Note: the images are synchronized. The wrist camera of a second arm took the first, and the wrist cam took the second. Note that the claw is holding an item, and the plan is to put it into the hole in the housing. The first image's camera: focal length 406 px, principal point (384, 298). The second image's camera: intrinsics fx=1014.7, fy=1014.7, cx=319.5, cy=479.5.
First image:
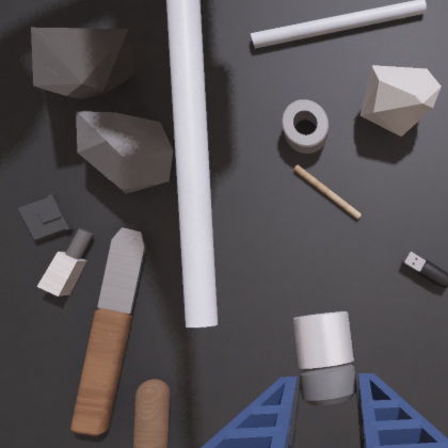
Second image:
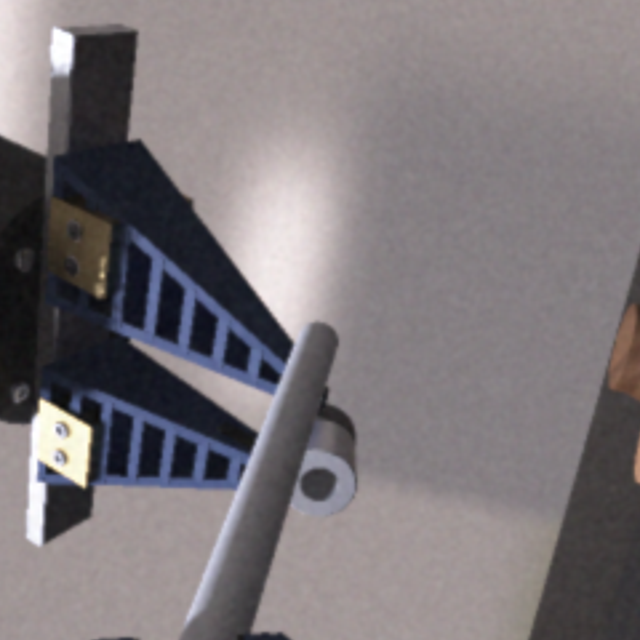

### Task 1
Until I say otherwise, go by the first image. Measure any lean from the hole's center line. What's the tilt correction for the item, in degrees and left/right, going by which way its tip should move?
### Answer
3° right
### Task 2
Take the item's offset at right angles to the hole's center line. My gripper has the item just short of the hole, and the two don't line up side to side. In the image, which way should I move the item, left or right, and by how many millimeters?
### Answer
Right, 30.6 mm
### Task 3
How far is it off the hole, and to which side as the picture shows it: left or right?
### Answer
30.6 mm to the left
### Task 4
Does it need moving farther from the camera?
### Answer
Yes.
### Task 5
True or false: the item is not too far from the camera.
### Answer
True
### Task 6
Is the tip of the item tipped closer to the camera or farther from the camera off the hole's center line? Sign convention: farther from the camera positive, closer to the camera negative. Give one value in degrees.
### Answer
+7
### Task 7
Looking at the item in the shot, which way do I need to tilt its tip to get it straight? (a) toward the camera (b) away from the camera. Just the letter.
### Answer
a
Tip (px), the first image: (201, 325)
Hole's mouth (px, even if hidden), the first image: (320, 314)
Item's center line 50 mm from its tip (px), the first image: (190, 127)
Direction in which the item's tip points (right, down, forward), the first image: [0.03, 1.00, 0.05]
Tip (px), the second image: (318, 340)
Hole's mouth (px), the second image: (319, 484)
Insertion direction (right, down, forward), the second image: [0.02, -0.48, 0.88]
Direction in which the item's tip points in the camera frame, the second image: [0.14, -0.52, 0.84]
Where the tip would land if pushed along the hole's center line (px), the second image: (318, 339)
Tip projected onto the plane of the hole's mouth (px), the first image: (202, 328)
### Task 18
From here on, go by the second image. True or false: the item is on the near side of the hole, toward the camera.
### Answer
True
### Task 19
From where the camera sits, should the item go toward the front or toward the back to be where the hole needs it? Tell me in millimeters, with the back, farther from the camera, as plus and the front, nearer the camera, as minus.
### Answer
+30.6 mm
